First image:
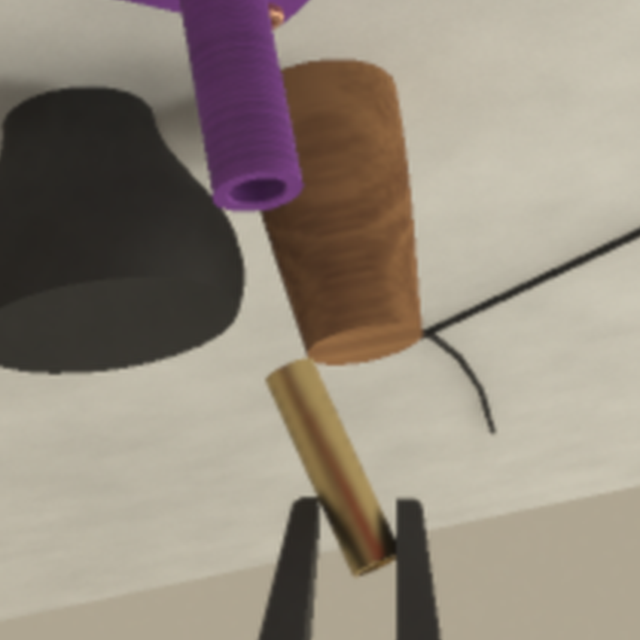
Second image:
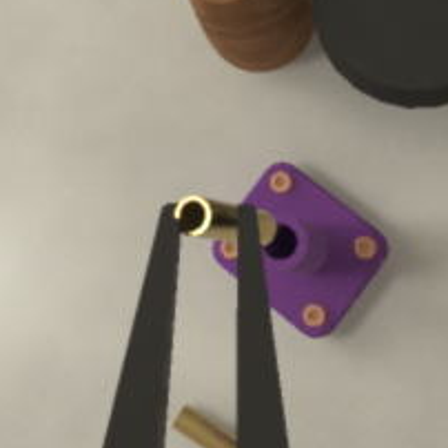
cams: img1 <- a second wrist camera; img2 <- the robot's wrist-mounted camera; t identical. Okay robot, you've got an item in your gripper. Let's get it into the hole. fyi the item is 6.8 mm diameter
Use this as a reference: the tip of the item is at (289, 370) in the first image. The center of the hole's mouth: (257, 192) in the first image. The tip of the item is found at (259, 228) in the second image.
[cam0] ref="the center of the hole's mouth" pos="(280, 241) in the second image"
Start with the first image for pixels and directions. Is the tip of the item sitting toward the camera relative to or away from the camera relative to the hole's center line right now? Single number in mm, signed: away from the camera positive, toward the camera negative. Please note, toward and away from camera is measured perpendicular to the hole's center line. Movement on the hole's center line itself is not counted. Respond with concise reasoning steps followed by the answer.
Leading end at (289, 370), hole at (257, 192)
Gap along the axis ≈ 25.3 mm
Pushed straight in, it lands at (257, 196)
Its miss has a component of 4.0 px away from the camera
Scale that way ≈ 3.1 px/mm
Offset = 4.0 / 3.1 = 1.3 mm
Answer: 1.3
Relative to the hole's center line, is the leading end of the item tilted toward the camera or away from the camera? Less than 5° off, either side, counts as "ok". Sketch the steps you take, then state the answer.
If it were straight, the item would be seen about 73° from end-on
It's seen about 74° from end-on
Its rear end leans 74 - 73 = 1° away from the camera, so its leading end points toward the camera
Answer: ok
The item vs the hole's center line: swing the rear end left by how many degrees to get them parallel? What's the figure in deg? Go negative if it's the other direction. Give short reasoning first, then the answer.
Leading end at (289, 370)
20 mm back along its center line: (352, 509)
If it were straight, that would be at (316, 520)
The difference has a component of 37.1 px right
At about 7.98 px/mm, that's 37.1 / 7.98 = 4.6 mm
Its rear end leans asin(4.6 / 20) = 13° that way, so its leading end points left
Answer: 13
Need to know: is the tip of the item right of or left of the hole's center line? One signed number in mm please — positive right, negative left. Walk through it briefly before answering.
Leading end at (289, 370), hole at (257, 192)
Gap along the axis ≈ 25.3 mm
Pushed straight in, it lands at (257, 196)
Its miss has a component of 0.8 px left
Scale that way ≈ 7.4 px/mm
Offset = 0.8 / 7.4 = 0.1 mm
Answer: -0.1
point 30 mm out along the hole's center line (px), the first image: (296, 402)
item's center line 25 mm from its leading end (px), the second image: (200, 217)
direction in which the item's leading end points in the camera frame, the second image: [0.41, 0.22, 0.89]
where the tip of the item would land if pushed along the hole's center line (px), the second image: (280, 235)
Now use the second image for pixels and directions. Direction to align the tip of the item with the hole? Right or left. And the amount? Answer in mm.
left, 0.1 mm
